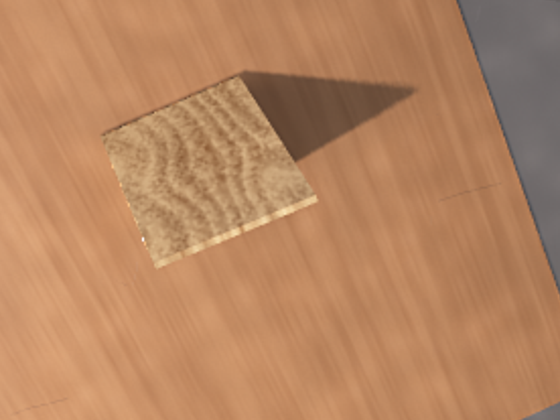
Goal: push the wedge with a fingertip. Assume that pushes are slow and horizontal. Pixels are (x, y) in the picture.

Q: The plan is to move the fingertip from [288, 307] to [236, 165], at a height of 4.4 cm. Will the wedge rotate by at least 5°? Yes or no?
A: Yes
